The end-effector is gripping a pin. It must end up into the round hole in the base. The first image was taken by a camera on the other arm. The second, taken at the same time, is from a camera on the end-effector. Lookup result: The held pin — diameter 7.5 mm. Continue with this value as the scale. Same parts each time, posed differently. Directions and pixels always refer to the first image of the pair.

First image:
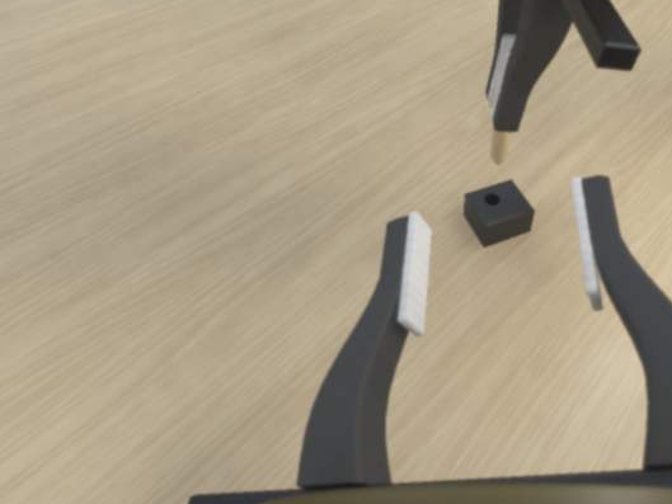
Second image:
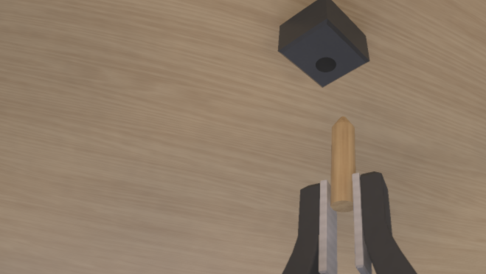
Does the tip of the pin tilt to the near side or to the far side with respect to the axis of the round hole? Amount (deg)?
near side, 3 degrees

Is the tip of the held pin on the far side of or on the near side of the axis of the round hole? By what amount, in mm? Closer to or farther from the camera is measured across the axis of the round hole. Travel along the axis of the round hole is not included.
near side, 5 mm

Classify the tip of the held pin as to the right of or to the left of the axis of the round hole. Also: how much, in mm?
right, 1 mm

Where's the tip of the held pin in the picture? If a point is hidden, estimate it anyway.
x=498, y=163

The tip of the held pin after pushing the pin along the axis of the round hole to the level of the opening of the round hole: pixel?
x=492, y=207

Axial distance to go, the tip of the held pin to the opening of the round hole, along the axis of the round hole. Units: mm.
28 mm

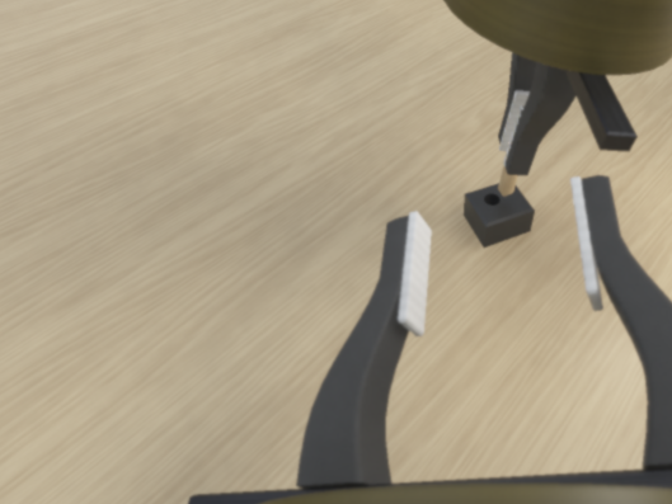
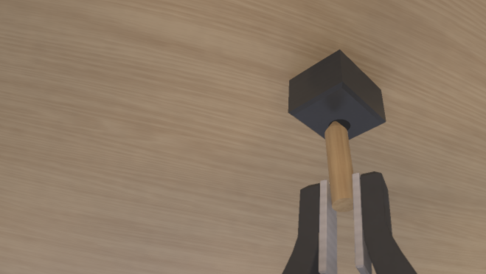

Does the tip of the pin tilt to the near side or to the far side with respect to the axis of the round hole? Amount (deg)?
far side, 3 degrees

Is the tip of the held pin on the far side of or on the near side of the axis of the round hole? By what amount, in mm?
far side, 1 mm

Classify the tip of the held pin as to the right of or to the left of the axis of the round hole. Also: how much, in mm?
right, 5 mm

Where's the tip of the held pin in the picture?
x=504, y=194

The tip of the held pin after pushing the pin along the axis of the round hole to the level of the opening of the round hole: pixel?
x=503, y=198

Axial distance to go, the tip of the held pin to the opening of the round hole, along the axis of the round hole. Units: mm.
3 mm

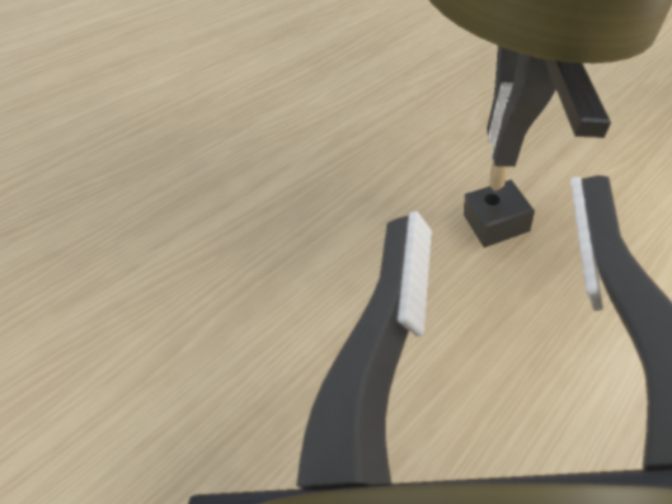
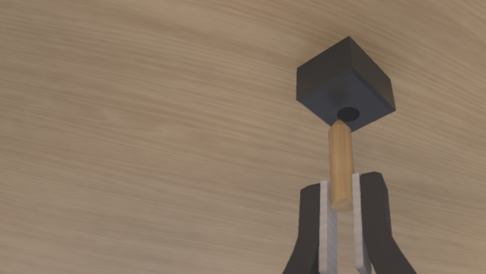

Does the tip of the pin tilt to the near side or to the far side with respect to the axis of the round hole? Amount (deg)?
0 degrees

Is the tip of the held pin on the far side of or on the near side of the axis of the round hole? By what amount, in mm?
far side, 3 mm

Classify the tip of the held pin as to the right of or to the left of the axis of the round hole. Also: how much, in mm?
right, 1 mm

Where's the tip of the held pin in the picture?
x=495, y=189

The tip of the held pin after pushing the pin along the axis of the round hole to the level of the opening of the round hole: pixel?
x=494, y=194

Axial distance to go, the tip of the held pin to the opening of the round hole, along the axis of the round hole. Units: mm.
4 mm

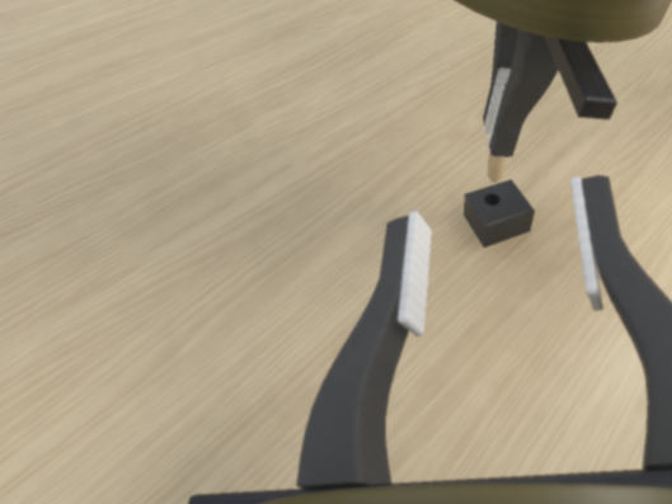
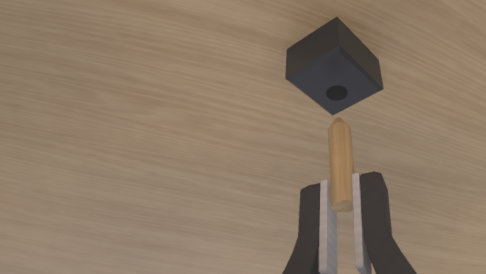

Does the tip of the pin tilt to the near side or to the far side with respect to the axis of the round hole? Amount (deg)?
0 degrees

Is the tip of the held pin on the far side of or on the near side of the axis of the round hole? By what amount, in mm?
0 mm

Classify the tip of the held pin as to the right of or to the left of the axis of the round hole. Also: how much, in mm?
0 mm

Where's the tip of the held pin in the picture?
x=494, y=181

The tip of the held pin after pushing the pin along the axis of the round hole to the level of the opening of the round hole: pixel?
x=492, y=199

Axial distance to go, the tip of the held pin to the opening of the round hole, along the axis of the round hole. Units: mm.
12 mm

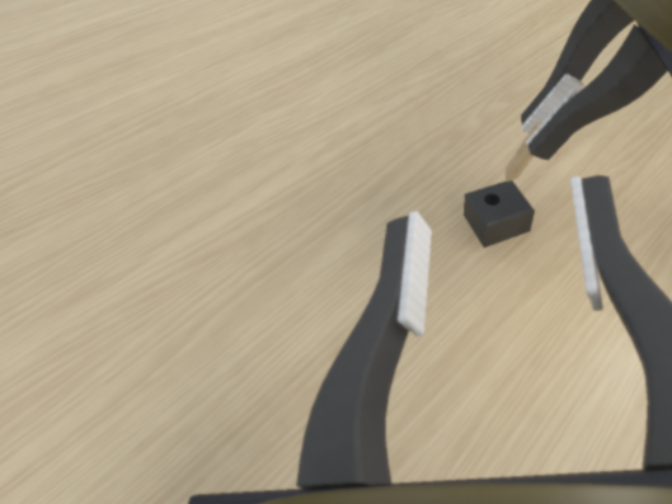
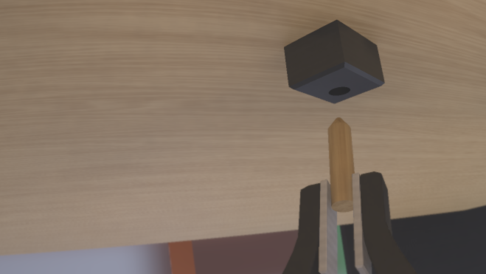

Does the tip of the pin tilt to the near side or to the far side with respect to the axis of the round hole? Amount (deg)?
near side, 5 degrees

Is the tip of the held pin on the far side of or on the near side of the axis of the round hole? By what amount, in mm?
far side, 2 mm

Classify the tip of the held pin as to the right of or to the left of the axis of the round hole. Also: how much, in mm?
right, 6 mm

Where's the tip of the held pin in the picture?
x=507, y=179

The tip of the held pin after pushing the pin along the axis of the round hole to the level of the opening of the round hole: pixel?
x=504, y=197

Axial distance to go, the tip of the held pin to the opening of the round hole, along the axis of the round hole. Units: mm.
12 mm
